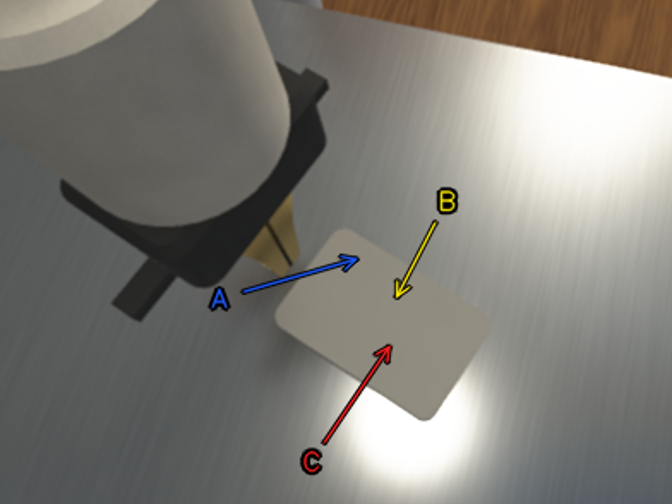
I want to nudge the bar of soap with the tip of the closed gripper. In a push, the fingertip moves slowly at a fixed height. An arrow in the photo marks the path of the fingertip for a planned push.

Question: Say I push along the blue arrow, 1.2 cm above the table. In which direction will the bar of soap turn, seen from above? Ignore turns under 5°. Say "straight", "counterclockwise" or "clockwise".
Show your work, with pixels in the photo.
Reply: The push goes from [243, 291] to [356, 259].
In the photo, it goes mostly right.
The center of mass is at [384, 326].
The push's line passes above the center of mass.
Pushing right, above the center of mass, turns it clockwise.
Answer: clockwise
